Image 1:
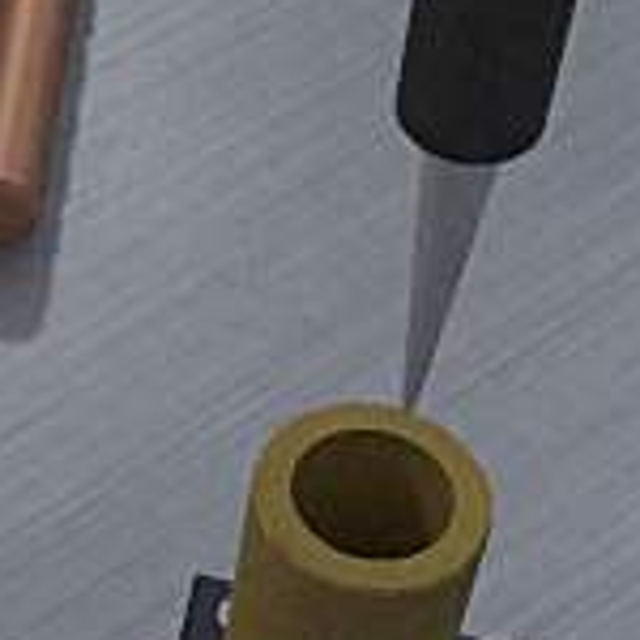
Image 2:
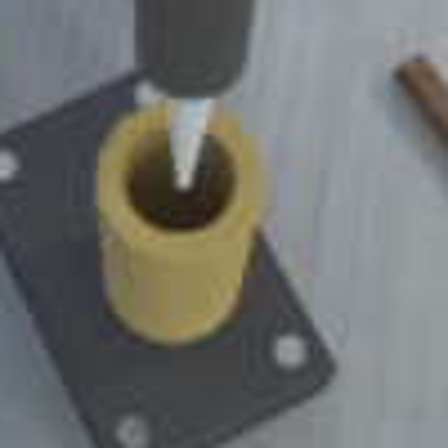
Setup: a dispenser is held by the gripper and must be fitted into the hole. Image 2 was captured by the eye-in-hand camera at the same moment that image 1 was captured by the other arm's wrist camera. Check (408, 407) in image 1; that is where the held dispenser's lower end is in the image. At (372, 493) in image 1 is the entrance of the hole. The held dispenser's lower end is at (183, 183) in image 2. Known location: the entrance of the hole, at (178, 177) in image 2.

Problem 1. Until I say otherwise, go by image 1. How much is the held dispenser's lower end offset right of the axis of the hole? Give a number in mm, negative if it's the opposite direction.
+1.2
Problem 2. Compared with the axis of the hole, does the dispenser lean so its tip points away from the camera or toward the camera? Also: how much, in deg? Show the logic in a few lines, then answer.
If it were straight, the dispenser would be seen about 40° from end-on
It's seen about 37° from end-on
Its top leans 40 - 37 = 3° toward the camera, so its tip points away from the camera
Answer: away, 3°
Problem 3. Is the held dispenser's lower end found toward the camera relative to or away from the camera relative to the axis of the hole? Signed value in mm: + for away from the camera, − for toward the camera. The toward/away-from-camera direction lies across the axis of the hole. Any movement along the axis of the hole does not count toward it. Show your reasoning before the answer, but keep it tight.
Image 1: tip at (408, 407), hole at (372, 493)
Image 2: tip at (183, 183), hole at (178, 177)
Let g be the gap along the axis, d the offset away from image 1's camera, and s the offset to the right in image 1
s ≈ 1.2 mm
In image 1 it looks 7.7 mm out along the axis: 0.62 g + 0.79 d = 7.7
In image 2 it looks -0.6 mm out along the axis: 0.29 g - 0.83 d - 0.48 s = -0.6
Solving: g = 8.6 mm, d = 3.0 mm
Answer: +3.0
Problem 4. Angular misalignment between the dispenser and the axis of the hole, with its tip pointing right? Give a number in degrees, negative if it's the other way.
+1
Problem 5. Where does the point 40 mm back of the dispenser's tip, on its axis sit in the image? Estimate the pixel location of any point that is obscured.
(477, 74)
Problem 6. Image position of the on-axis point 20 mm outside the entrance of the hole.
(409, 342)
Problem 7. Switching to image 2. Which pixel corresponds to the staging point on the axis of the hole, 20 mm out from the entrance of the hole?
(182, 123)
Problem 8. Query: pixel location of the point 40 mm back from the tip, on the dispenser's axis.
(192, 31)
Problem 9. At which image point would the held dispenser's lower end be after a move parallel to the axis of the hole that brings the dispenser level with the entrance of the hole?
(181, 204)
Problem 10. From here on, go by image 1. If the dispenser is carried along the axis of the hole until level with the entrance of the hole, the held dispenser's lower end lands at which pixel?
(392, 469)
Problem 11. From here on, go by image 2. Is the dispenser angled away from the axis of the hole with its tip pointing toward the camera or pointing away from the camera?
toward
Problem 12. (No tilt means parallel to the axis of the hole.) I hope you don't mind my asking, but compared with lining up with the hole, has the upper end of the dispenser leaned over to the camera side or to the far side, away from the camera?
Far side
